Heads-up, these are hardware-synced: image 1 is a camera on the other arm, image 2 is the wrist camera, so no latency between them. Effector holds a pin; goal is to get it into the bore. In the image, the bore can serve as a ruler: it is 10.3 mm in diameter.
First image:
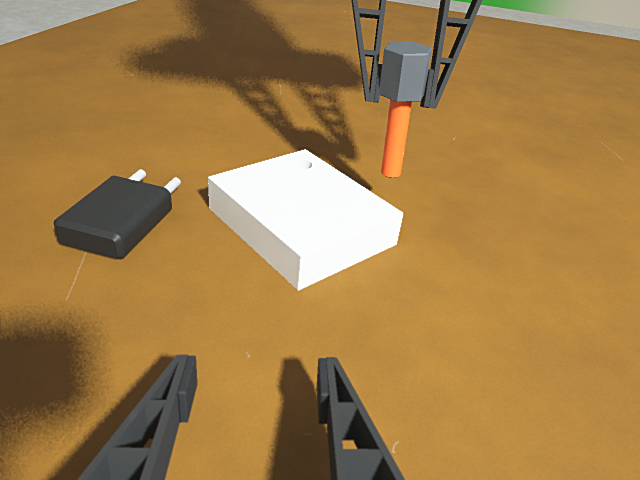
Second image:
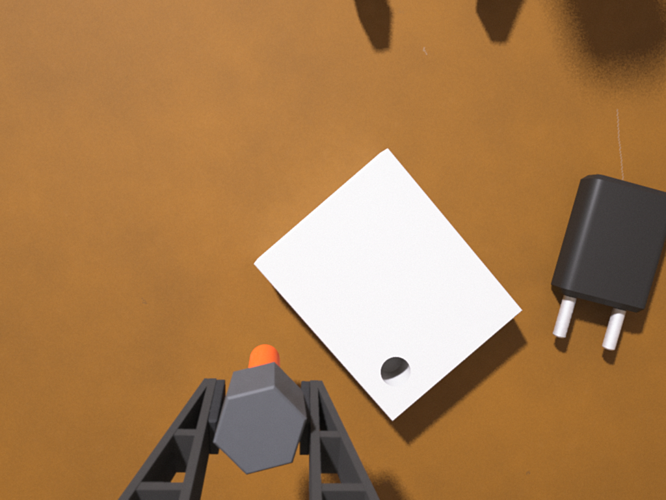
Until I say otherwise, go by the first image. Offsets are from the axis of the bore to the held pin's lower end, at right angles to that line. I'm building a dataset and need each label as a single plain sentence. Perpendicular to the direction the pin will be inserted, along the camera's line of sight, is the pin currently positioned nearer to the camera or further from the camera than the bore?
It is positioned nearer to the camera.
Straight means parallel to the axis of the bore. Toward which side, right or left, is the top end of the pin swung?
left
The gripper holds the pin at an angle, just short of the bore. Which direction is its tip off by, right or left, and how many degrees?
Right, 2.5 degrees
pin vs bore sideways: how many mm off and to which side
44 mm, right
